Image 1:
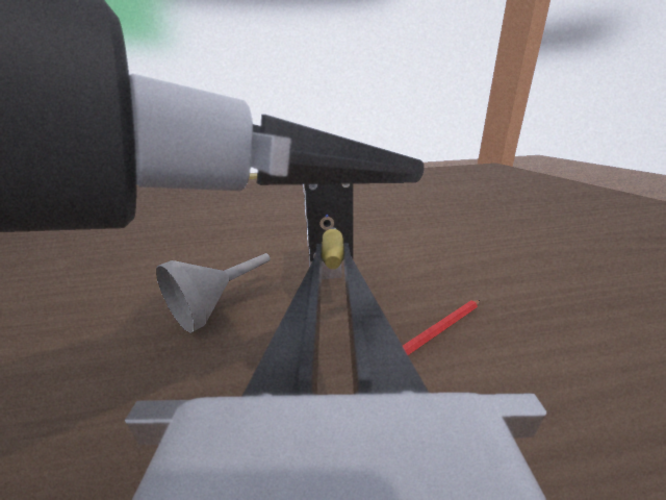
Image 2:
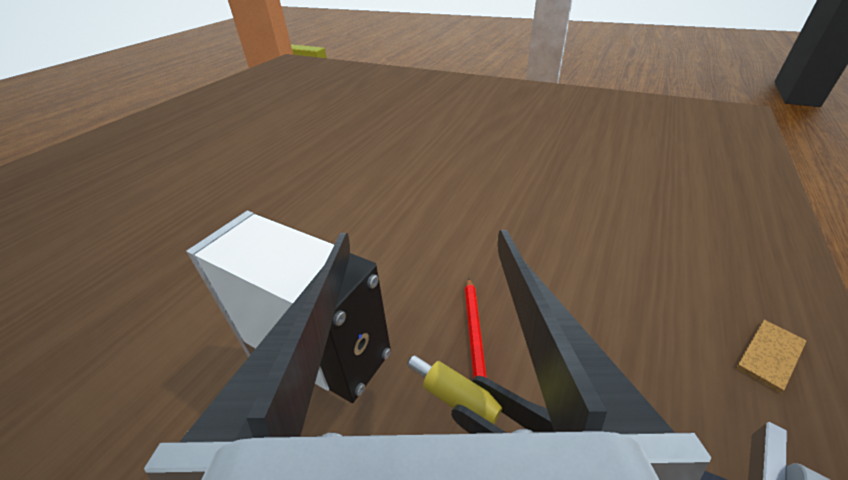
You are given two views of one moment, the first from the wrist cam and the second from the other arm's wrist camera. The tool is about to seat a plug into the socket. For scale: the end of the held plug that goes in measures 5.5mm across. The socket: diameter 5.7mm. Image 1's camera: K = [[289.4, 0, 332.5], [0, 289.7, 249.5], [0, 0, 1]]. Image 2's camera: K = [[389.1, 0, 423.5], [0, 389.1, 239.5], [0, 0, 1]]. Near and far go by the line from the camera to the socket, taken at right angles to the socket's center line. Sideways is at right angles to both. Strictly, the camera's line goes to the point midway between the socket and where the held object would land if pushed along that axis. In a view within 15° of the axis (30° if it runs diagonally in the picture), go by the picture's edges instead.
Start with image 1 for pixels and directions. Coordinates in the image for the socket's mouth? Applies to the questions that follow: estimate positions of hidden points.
[327, 223]
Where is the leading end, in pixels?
[332, 230]
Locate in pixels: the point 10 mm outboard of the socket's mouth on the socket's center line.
[328, 228]
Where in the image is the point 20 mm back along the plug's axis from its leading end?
[332, 244]
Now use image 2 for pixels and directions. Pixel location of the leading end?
[410, 360]
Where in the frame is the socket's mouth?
[361, 344]
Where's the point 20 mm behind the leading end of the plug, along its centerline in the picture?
[450, 386]
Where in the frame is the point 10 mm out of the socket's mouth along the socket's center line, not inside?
[379, 353]
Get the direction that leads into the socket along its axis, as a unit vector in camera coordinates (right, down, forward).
[-0.87, -0.29, 0.41]
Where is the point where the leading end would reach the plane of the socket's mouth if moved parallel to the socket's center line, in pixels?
[361, 336]
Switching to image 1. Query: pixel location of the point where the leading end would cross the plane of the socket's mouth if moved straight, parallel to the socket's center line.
[328, 217]
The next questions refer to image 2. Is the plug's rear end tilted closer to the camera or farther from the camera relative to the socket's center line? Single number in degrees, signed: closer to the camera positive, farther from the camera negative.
1
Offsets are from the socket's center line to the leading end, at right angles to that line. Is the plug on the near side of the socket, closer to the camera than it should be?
Yes
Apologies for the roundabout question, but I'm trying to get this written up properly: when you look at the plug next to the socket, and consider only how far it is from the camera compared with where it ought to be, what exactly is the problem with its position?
It's too close to the camera
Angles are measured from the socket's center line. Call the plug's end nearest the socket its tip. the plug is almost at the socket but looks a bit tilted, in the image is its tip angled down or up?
its tip is angled up.
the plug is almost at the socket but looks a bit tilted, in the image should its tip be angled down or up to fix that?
its tip should be angled down.
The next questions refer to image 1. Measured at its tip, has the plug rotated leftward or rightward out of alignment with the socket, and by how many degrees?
Rightward, 6°
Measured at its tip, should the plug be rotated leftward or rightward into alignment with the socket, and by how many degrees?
Leftward, 6°
